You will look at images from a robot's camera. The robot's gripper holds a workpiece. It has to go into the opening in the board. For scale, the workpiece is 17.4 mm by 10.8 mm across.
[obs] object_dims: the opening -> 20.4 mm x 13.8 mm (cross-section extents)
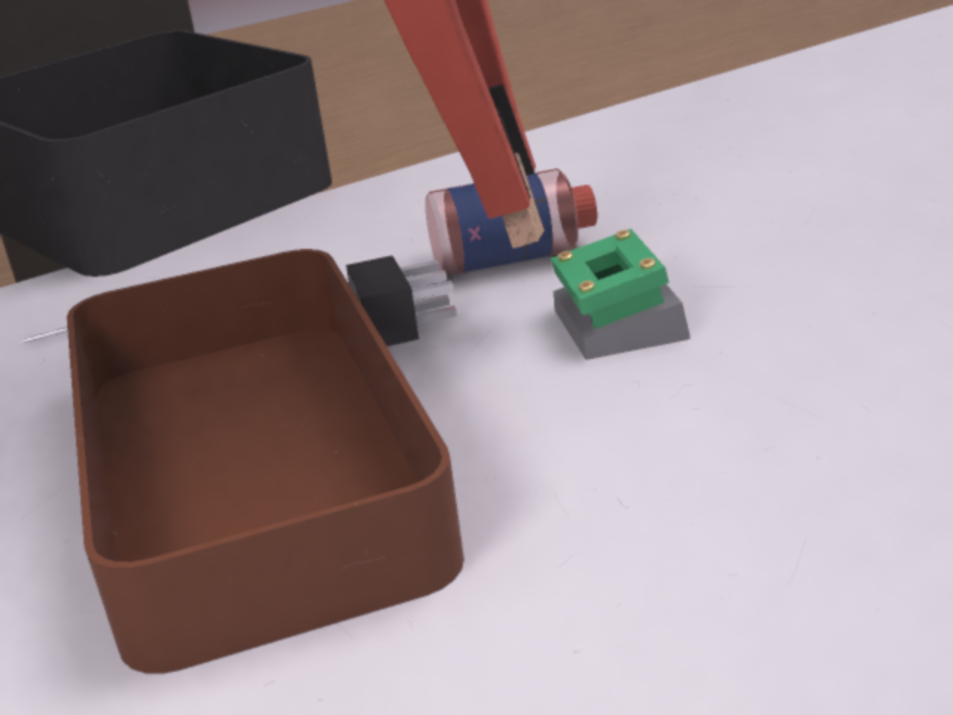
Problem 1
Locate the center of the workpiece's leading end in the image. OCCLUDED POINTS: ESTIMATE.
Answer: (528, 239)
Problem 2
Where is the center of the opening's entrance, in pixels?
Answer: (606, 263)
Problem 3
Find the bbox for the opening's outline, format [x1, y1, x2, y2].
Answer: [583, 247, 630, 278]
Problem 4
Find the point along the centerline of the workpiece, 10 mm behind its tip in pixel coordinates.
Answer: (521, 217)
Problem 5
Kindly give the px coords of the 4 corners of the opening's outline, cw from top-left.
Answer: (583, 259), (614, 247), (630, 266), (598, 278)
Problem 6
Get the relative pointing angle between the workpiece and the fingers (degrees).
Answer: 16°
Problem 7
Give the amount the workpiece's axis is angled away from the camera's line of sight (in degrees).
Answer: 80°
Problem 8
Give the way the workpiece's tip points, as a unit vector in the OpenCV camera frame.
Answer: [0.32, 0.91, 0.26]
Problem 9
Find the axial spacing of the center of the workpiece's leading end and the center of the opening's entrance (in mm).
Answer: 16.2 mm
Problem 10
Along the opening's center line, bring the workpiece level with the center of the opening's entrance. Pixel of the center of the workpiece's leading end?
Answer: (539, 273)
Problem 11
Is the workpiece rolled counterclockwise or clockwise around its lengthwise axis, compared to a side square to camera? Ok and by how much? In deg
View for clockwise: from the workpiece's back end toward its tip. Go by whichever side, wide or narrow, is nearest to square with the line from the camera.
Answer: clockwise, 13°
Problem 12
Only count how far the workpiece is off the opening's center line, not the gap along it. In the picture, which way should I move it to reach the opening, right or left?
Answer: right
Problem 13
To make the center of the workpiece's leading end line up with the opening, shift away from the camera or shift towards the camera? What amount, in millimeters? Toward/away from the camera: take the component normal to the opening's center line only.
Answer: towards, 8.1 mm
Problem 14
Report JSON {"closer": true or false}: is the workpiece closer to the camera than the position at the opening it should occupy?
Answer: {"closer": false}
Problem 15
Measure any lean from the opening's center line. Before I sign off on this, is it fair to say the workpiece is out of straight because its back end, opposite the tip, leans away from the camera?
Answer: Yes
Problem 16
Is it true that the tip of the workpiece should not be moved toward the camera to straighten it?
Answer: Yes
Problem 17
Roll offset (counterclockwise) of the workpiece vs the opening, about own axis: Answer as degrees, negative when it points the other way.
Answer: -20
